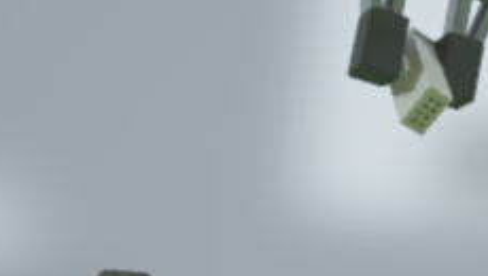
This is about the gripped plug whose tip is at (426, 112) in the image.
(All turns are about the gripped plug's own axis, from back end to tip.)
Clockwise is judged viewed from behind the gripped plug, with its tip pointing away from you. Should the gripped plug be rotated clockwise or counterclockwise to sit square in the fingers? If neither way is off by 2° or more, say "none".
Clockwise
